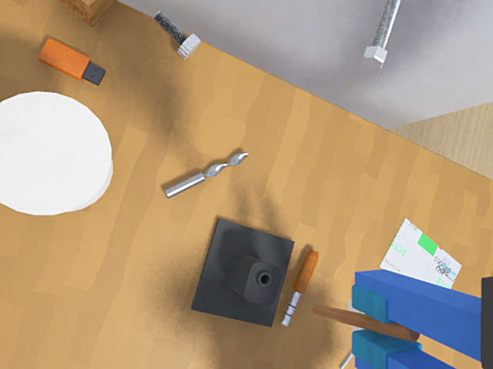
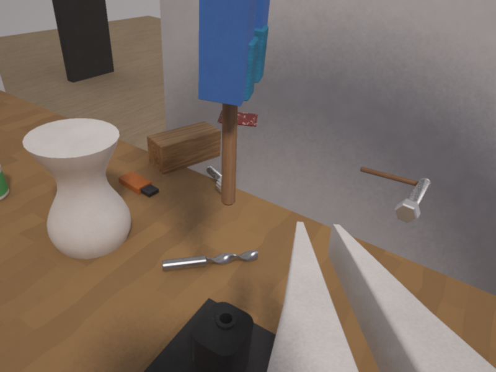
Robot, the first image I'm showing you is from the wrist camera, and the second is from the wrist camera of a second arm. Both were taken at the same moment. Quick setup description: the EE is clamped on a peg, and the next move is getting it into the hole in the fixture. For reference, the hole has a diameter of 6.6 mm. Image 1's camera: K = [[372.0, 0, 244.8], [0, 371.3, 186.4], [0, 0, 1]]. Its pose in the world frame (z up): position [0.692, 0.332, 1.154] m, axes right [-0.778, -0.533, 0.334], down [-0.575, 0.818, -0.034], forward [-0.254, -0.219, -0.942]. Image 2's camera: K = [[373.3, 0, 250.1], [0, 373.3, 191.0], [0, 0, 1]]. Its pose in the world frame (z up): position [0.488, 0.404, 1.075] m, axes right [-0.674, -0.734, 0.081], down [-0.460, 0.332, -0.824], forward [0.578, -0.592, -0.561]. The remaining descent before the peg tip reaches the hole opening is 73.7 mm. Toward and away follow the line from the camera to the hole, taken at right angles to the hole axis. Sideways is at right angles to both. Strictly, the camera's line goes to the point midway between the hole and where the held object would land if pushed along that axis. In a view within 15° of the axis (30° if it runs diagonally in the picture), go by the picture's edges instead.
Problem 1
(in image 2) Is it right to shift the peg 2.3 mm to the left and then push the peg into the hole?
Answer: No. That move goes the wrong way. Swing the peg's rear end 2° to the right and 11° nearer to the camera, pivoting on its leading end. Move the peg 2.3 mm to the right. Then guide it straight in.
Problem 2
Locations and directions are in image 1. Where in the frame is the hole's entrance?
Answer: [265, 279]
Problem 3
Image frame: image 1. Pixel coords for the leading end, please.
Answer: [316, 310]
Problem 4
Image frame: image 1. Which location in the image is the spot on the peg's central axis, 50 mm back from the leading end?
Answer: [373, 323]
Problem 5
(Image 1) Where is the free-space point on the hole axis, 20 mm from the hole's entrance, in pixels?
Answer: [277, 285]
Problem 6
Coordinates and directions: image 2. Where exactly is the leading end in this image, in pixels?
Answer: [228, 203]
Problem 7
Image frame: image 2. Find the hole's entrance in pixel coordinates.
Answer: [225, 318]
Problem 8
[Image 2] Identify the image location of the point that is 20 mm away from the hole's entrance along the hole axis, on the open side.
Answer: [227, 292]
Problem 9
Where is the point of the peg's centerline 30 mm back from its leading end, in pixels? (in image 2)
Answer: [229, 130]
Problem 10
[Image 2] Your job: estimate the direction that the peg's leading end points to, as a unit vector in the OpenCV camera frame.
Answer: [-0.04, 0.92, 0.40]
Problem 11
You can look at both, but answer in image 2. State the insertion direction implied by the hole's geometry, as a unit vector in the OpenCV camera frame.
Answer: [-0.08, 0.82, 0.56]
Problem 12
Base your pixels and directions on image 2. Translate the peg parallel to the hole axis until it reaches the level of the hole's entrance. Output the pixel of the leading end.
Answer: [221, 318]
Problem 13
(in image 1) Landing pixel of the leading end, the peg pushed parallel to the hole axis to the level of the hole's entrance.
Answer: [262, 280]
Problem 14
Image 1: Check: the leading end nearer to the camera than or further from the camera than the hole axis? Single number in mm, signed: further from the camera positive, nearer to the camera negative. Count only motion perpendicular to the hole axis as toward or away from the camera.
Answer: -1.6
